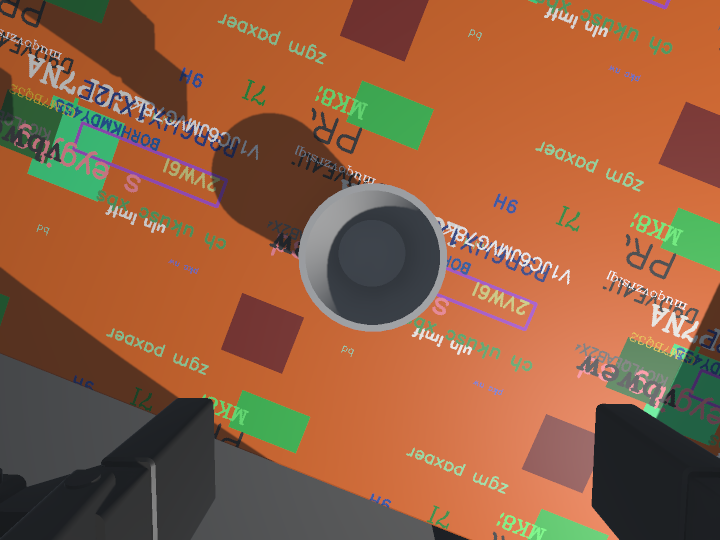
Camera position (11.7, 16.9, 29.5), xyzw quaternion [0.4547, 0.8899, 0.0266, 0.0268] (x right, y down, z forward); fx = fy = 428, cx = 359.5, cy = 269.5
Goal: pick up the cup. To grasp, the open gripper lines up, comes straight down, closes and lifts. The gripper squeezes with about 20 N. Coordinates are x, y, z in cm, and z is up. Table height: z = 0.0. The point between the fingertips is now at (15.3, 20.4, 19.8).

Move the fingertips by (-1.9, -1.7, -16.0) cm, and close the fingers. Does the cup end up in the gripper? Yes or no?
Yes
